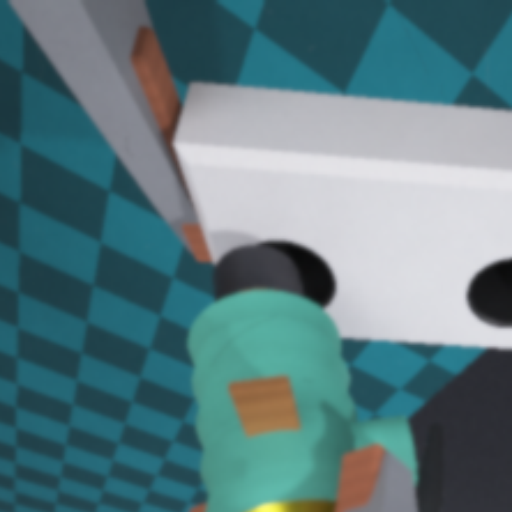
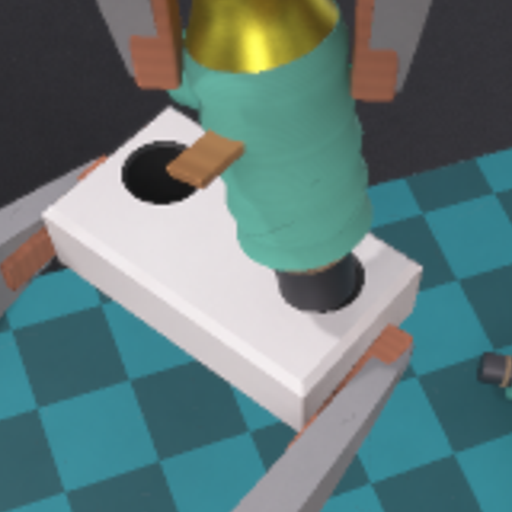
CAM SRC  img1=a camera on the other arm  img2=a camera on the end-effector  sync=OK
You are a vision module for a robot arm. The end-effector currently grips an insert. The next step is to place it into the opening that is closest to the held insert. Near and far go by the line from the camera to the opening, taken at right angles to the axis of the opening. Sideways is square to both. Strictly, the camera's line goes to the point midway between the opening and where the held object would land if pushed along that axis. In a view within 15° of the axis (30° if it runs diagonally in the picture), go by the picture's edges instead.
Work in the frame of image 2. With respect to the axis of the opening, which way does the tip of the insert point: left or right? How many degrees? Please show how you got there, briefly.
Tip at (318, 285)
50 mm back along its center line: (259, 21)
If it were straight, that would be at (330, 52)
The difference has a component of 74.2 px left
At about 7.47 px/mm, that's 74.2 / 7.47 = 9.9 mm
Its back end leans asin(9.9 / 50) = 11° that way, so its tip points right
Final answer: Right, 11°
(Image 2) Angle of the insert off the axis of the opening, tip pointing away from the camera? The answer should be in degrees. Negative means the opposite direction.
-8
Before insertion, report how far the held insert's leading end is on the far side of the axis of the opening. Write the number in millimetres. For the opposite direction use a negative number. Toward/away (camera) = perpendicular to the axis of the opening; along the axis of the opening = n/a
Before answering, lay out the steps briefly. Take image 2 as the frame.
Image 2: tip at (318, 285), opening at (320, 276)
Image 1: tip at (256, 278), opening at (289, 279)
Let g be the gap along the axis, d the offset away from image 2's camera, and s the offset to the right in image 2
s ≈ -0.4 mm
In image 2 it looks -1.6 mm out along the axis: 0.61 g + 0.8 d = -1.6
In image 1 it looks -5.2 mm across the axis (right is positive): 0.77 d - 0.63 s = -5.2
Solving: g = 6.7 mm, d = -7.1 mm
Final answer: -7.1
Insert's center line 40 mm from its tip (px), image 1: (288, 479)
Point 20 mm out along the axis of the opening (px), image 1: (276, 366)
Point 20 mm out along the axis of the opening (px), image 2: (324, 204)
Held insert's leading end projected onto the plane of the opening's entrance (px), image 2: (317, 305)
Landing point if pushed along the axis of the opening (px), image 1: (261, 251)
